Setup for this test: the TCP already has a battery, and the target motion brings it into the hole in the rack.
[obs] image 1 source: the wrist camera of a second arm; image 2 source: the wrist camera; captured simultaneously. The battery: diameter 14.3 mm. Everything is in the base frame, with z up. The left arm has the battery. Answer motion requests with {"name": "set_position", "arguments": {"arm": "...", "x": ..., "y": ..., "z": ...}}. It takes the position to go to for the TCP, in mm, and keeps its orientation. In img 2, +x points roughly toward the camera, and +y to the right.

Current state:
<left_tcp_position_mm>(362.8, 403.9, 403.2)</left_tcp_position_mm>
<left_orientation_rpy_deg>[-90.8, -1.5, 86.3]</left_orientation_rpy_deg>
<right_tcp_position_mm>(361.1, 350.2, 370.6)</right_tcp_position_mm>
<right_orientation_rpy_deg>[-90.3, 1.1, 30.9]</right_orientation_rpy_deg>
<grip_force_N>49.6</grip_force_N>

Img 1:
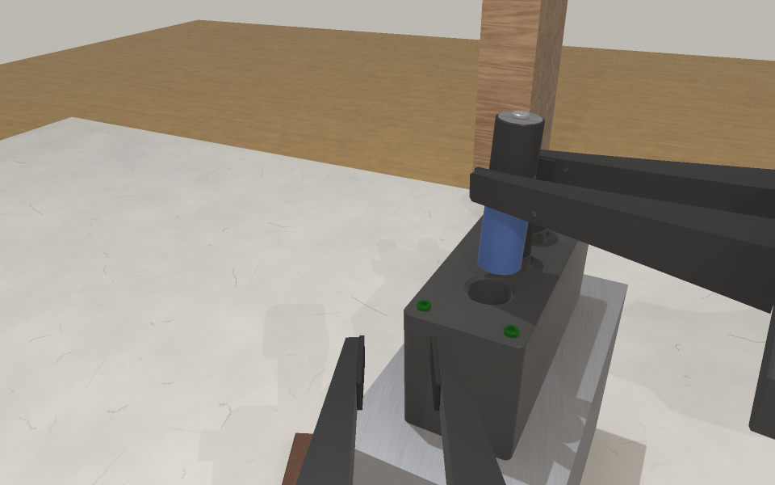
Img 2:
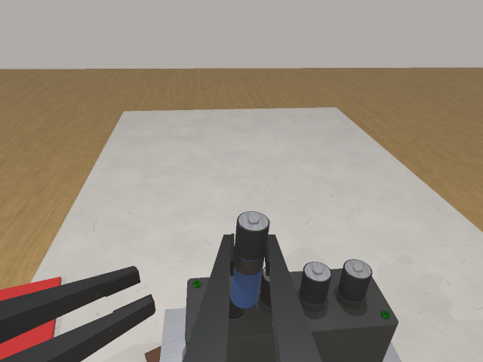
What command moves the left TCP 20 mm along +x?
{"name": "set_position", "arguments": {"arm": "left", "x": 382.8, "y": 403.9, "z": 403.2}}
